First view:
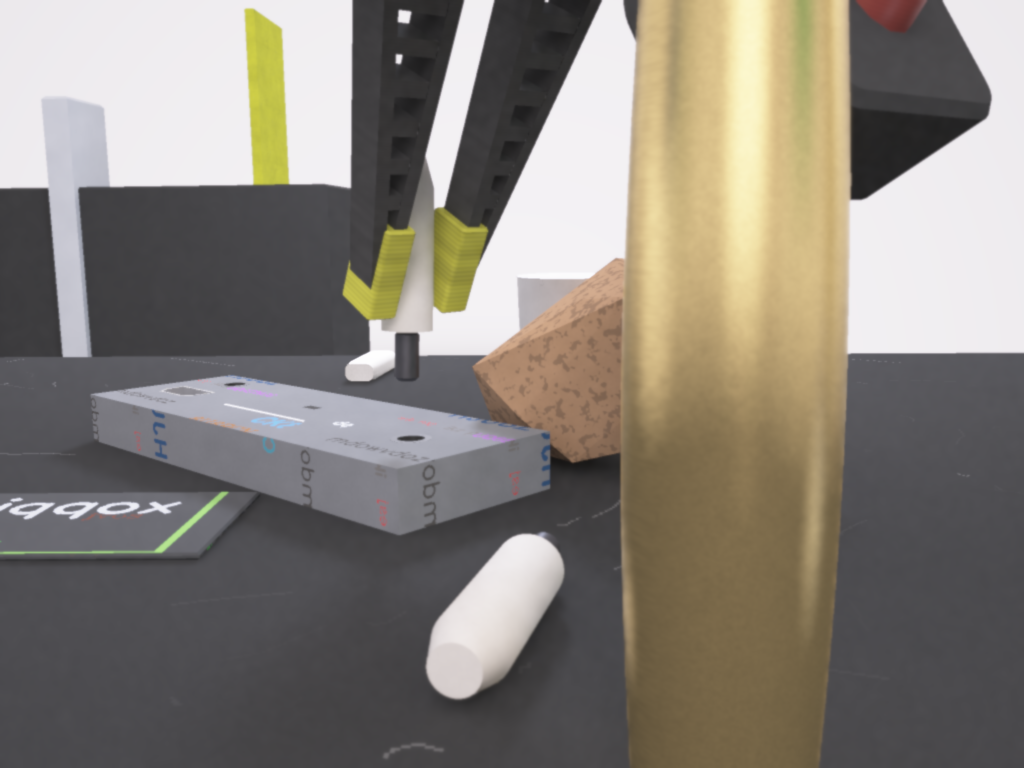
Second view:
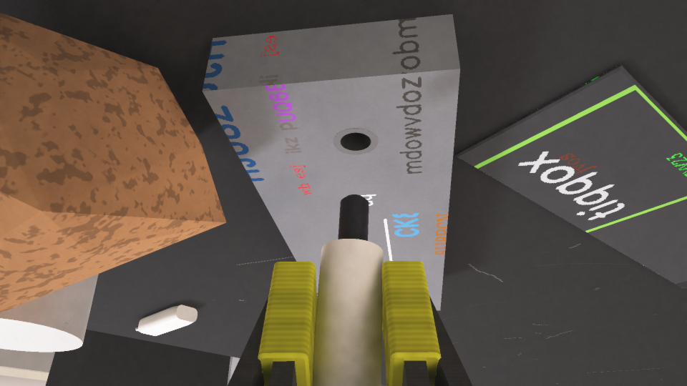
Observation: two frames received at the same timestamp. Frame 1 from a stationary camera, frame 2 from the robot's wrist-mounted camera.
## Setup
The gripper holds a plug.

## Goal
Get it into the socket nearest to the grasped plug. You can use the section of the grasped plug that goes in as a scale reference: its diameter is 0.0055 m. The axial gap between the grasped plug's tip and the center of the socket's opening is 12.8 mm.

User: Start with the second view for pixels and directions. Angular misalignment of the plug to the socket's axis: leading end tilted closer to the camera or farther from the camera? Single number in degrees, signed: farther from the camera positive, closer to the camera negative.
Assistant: 0
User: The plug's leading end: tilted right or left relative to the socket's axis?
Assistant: right
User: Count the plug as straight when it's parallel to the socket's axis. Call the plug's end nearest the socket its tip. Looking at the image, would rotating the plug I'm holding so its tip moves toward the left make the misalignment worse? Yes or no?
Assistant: No
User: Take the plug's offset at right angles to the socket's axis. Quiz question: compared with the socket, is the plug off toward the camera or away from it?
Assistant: Away from it
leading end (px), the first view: x=406, y=380
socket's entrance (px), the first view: x=410, y=438
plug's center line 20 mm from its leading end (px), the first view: x=407, y=288
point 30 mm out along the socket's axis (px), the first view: x=407, y=302
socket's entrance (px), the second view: x=355, y=141
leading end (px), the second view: x=354, y=199
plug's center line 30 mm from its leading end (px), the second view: x=346, y=358
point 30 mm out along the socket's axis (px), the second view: x=355, y=281
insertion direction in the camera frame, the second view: [0.01, -0.86, 0.51]
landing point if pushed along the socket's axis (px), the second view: x=354, y=145
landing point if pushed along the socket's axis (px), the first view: x=408, y=437
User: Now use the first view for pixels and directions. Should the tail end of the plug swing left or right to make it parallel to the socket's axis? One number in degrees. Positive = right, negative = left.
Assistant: -2
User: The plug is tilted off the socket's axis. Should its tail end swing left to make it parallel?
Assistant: yes
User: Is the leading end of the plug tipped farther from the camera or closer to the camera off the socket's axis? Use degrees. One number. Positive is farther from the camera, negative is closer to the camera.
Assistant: -1
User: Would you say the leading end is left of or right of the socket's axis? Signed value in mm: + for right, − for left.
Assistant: -1
